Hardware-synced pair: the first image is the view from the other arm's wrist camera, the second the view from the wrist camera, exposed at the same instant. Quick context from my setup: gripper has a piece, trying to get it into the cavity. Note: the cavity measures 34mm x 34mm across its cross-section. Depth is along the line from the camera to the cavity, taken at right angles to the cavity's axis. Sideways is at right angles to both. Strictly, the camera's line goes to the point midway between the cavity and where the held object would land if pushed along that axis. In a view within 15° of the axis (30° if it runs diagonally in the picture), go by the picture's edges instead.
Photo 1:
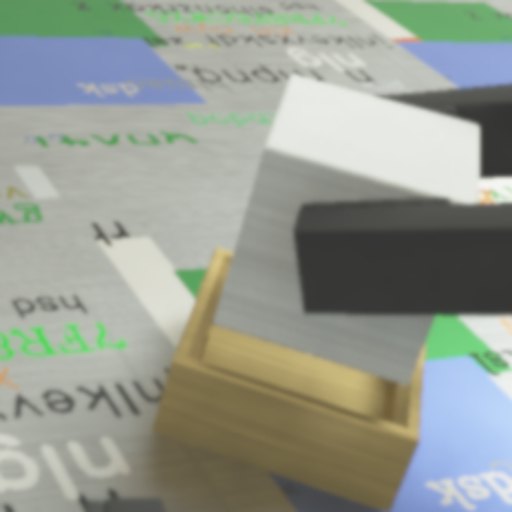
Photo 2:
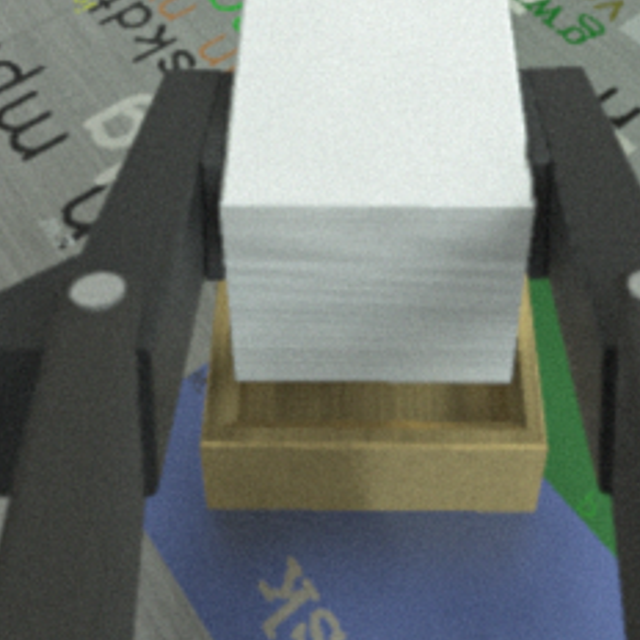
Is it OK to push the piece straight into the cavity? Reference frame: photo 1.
Yes. It's lined up and straight, so guide it straight in.
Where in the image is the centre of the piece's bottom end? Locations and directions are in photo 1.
(319, 306)
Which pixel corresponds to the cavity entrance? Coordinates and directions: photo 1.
(308, 333)
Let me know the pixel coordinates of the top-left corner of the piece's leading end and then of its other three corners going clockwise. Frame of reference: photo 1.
(245, 238), (413, 289), (405, 385), (215, 325)
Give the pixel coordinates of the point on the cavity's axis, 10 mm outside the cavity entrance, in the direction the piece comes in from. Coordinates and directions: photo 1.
(324, 288)
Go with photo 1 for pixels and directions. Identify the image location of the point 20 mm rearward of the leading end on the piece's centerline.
(351, 210)
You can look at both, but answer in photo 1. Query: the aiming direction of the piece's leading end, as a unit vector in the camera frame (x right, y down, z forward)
[-0.16, 0.85, 0.50]
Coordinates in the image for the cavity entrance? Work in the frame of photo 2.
(372, 288)
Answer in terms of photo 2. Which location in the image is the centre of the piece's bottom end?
(372, 262)
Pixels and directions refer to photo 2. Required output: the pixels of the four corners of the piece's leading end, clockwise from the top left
(259, 161), (484, 162), (506, 380), (240, 378)
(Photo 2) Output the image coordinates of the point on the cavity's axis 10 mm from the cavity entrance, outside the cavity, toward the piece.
(374, 243)
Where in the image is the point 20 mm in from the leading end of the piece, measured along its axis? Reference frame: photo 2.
(374, 164)
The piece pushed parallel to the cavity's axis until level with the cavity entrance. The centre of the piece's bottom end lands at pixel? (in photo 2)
(371, 289)
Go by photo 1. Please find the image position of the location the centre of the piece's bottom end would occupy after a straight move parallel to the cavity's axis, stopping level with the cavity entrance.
(309, 334)
